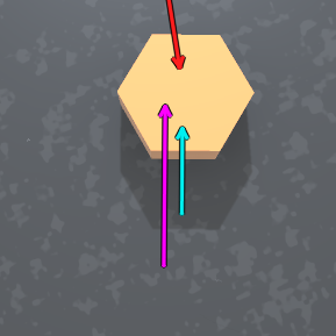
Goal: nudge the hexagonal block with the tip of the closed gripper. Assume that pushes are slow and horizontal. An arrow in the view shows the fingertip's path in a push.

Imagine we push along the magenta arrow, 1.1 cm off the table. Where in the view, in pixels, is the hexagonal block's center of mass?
(184, 98)

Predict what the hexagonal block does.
It slides, and turns clockwise by about 35° (seen from above).
